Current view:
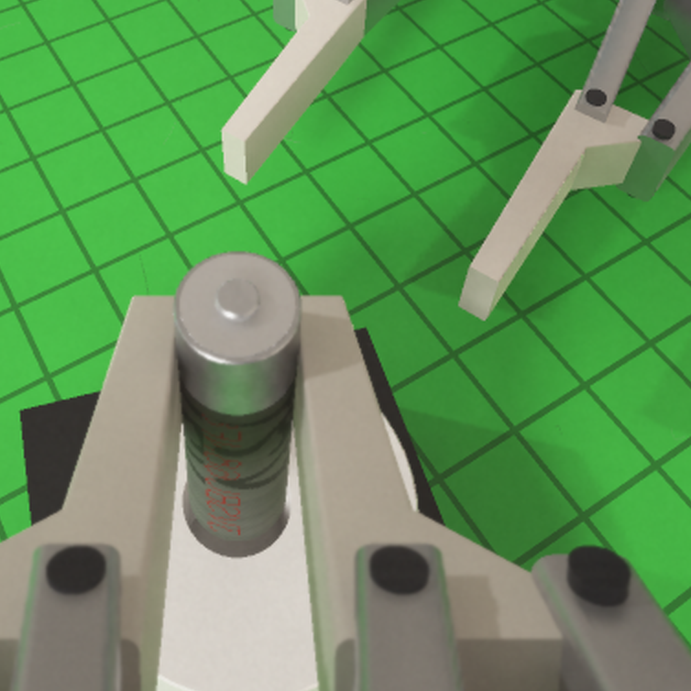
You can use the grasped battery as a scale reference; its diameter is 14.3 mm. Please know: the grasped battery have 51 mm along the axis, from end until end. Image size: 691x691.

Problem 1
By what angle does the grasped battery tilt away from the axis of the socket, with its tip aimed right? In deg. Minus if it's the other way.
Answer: 0

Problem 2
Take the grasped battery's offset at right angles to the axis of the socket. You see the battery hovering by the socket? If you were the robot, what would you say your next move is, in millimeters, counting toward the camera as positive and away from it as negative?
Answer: -2.8 mm
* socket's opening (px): [237, 499]
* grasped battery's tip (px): [237, 490]
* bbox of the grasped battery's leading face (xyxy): [188, 442, 286, 541]
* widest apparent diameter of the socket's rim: 112 px
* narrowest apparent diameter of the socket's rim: 109 px
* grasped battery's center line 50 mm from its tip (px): [237, 303]
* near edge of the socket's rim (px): [237, 557]
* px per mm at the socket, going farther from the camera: 6.6
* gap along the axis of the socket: 10.3 mm
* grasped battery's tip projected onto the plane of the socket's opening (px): [237, 518]
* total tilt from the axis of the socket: 0 deg
